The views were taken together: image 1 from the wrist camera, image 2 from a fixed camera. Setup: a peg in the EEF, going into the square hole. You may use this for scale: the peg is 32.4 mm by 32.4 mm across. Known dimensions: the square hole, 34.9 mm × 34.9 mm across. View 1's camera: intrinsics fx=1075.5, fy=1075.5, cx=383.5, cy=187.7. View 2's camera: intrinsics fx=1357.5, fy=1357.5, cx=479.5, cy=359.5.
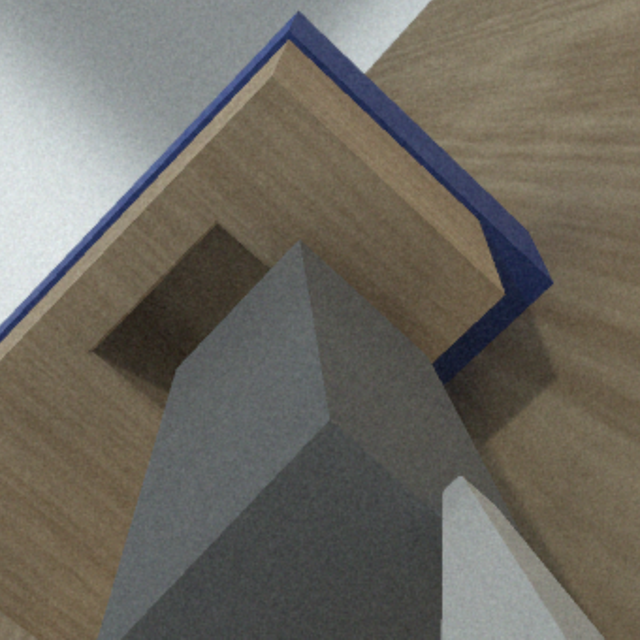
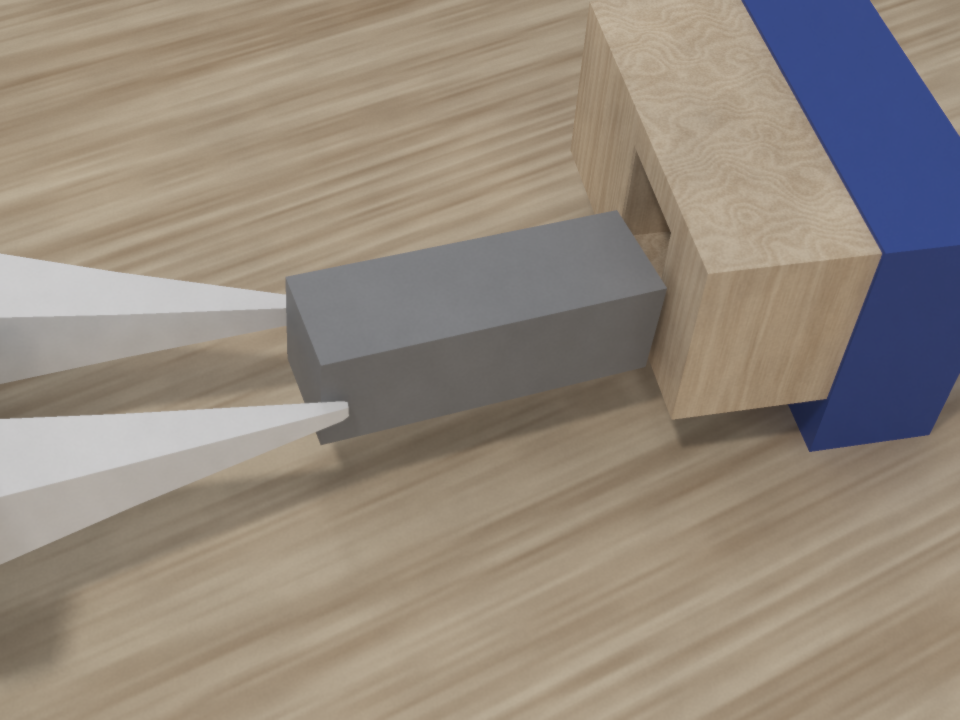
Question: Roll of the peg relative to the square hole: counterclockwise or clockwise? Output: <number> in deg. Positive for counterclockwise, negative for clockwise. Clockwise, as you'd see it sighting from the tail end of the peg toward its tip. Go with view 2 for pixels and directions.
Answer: 0.0
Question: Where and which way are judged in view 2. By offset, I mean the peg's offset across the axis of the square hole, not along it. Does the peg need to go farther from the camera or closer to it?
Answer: Closer to the camera, by 1.0 mm.
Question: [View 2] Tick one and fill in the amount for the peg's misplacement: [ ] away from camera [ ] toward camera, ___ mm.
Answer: Away from camera, 1.0 mm
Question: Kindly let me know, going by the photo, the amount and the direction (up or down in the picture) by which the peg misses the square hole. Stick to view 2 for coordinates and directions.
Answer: Down, 14.9 mm
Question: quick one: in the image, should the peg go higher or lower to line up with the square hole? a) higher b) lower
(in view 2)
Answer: a
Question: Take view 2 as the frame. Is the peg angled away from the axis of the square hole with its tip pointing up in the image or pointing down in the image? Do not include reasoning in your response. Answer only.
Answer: Up
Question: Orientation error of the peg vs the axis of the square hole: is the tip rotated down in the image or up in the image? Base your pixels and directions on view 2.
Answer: Up
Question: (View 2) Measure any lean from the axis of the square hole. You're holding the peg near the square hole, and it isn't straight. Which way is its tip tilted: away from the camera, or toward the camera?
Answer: away
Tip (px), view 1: (303, 362)
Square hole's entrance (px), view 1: (224, 350)
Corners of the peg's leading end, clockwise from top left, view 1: (299, 238), (427, 356), (307, 482), (176, 368)
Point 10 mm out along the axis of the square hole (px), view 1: (217, 373)
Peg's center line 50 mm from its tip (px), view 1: (315, 465)
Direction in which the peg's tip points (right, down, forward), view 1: [-0.11, -0.12, 0.99]
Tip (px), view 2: (631, 288)
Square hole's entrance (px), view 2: (642, 235)
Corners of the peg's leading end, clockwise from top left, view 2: (617, 210), (667, 288), (645, 366), (599, 289)
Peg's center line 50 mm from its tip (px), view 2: (468, 324)
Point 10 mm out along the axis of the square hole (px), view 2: (609, 238)
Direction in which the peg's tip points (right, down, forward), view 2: [0.93, -0.21, 0.30]
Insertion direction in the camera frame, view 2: [0.98, -0.12, 0.17]
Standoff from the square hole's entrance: 4.8 mm
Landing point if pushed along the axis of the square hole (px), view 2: (647, 287)
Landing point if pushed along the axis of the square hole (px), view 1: (304, 351)
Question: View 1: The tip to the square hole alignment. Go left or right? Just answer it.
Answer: Left
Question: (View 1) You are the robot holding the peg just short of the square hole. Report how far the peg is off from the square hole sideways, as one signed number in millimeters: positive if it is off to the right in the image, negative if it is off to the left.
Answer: +14.7 mm
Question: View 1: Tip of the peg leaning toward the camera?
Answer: No
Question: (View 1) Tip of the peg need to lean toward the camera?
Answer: Yes
